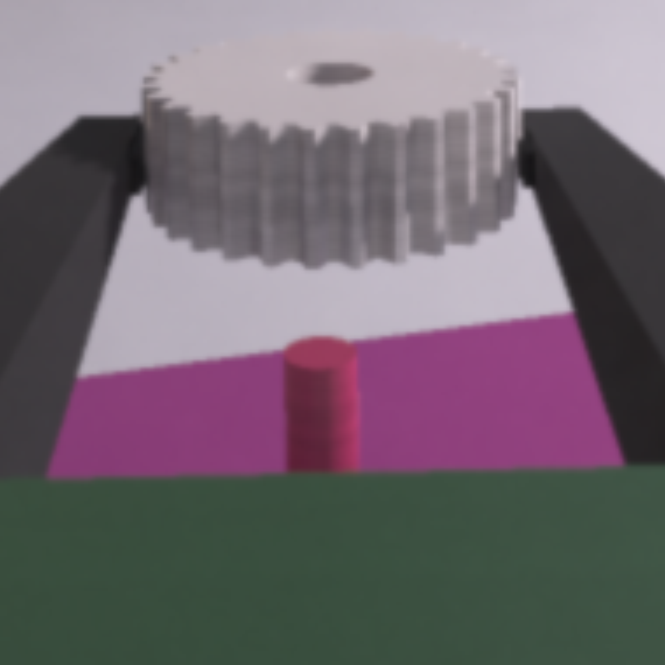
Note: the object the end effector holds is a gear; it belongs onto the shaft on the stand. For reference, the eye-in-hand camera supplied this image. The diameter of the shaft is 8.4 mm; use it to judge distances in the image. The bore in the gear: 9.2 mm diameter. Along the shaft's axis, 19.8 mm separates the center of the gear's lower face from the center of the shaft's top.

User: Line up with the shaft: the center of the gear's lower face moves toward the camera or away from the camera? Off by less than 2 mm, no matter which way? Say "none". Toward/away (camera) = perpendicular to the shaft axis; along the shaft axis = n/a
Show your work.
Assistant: Bottom at (332, 197), shaft at (320, 351)
Gap along the axis ≈ 19.8 mm
Pushed straight on, it lands at (335, 370)
Its miss has a component of 19.1 px toward the camera
Scale that way ≈ 4.06 px/mm
Offset = 19.1 / 4.06 = 4.7 mm
Answer: Away

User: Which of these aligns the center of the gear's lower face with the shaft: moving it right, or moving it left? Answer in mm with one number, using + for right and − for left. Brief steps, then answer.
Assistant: Bottom at (332, 197), shaft at (320, 351)
Gap along the axis ≈ 19.8 mm
Pushed straight on, it lands at (335, 370)
Its miss has a component of 14.6 px right
Scale that way ≈ 9.0 px/mm
Offset = 14.6 / 9.0 = 1.6 mm
Answer: -1.6
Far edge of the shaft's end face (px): (320, 335)
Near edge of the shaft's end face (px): (320, 368)
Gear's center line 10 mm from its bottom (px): (331, 107)
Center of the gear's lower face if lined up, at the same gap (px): (317, 182)
